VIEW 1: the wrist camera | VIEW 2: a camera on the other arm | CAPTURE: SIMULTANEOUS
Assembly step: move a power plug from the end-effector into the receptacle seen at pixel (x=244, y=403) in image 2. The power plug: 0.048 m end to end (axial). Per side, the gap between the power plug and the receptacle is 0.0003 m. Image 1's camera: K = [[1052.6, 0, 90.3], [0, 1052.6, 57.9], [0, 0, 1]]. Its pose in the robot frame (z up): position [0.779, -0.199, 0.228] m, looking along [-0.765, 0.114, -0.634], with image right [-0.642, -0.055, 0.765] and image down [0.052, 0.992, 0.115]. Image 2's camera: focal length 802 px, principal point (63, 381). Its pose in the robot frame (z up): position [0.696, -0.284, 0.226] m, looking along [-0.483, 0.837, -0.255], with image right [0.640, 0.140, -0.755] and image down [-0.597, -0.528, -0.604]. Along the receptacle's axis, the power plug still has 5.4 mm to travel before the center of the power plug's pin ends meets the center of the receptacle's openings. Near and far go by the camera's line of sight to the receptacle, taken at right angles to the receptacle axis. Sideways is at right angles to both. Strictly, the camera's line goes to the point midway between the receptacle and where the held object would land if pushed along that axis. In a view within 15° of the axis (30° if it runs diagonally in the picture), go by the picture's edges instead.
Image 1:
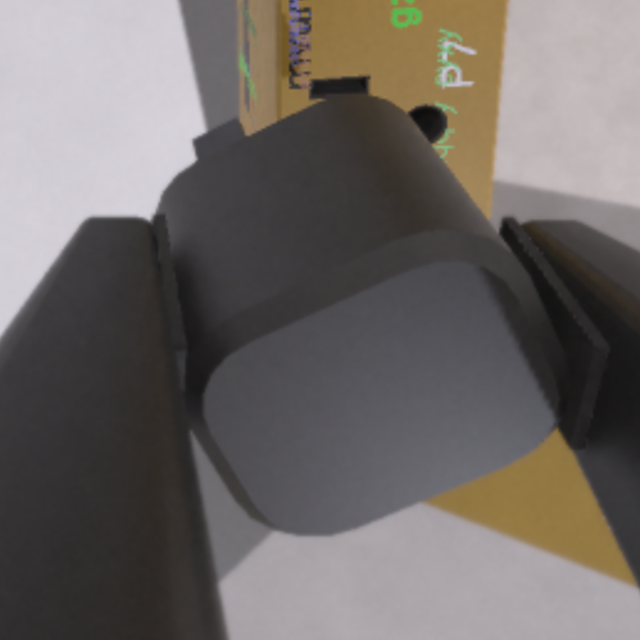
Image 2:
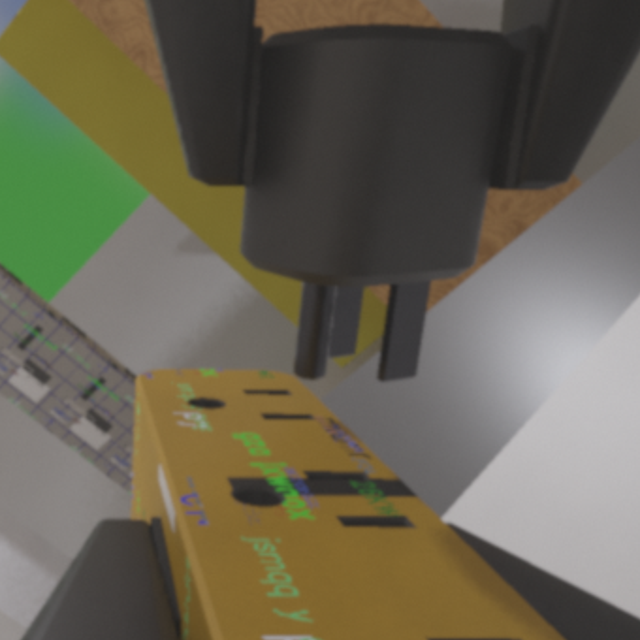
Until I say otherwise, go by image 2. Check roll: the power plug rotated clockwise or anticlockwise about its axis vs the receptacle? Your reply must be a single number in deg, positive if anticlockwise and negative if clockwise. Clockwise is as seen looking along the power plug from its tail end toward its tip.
24.0

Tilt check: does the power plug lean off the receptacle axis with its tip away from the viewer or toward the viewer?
Away

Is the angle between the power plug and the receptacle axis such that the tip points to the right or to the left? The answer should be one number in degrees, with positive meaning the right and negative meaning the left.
-0.9
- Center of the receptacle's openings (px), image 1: (378, 129)
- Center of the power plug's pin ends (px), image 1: (276, 154)
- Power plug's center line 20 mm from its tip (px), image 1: (309, 235)
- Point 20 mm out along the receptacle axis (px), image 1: (427, 210)
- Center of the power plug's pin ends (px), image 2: (339, 371)
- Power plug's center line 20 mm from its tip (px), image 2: (356, 241)
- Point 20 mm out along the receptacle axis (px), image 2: (253, 275)
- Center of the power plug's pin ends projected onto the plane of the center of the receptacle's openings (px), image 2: (336, 405)
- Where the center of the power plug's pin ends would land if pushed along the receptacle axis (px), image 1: (268, 134)
